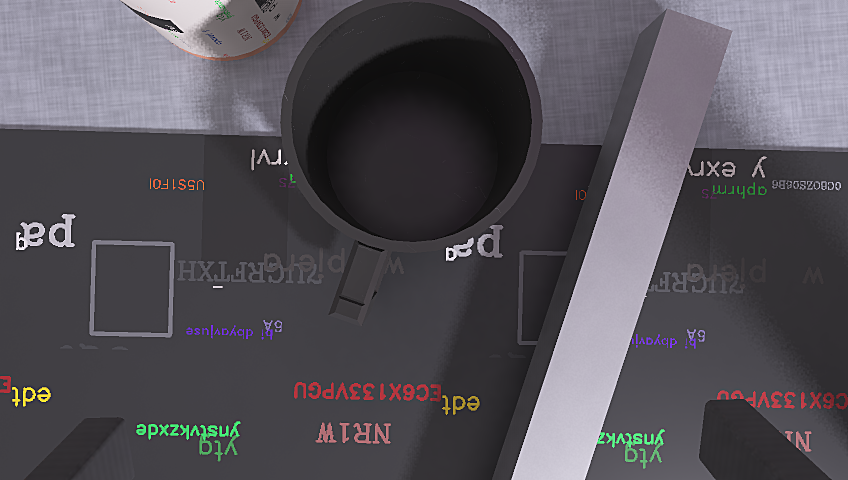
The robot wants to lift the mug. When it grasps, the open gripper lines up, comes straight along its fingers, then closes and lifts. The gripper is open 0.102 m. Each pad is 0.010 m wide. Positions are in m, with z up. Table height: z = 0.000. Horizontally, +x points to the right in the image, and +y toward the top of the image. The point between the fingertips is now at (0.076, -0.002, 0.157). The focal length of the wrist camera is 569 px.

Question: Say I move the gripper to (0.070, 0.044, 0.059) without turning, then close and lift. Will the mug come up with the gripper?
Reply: Yes

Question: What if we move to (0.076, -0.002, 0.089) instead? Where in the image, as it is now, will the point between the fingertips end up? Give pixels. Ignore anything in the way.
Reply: (416, 359)

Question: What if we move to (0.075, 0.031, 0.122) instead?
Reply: (411, 252)

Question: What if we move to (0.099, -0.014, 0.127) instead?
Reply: (517, 445)

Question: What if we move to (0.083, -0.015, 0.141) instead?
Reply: (450, 475)

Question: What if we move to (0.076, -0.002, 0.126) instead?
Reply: (417, 392)

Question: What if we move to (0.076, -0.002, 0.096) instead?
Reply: (416, 365)

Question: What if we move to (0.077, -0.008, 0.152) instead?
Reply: (420, 461)
